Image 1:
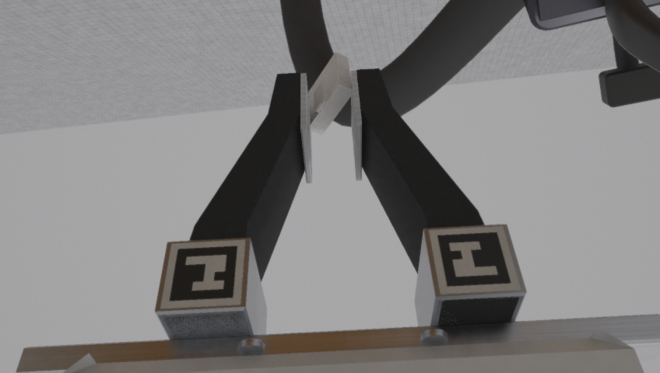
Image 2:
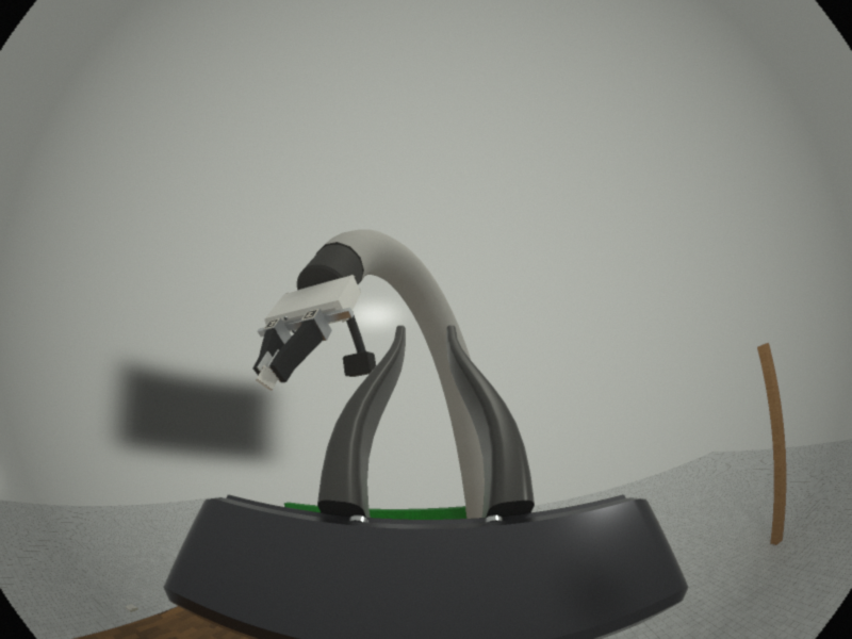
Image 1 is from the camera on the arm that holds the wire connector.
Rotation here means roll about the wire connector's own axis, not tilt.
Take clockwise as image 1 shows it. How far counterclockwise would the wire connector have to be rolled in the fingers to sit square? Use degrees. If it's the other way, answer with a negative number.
32
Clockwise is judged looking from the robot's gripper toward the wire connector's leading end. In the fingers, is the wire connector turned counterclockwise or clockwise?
Clockwise
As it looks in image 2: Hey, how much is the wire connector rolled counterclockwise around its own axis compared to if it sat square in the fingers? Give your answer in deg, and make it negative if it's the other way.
32
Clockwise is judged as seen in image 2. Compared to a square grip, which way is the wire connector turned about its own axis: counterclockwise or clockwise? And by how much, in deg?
Counterclockwise, 32 degrees
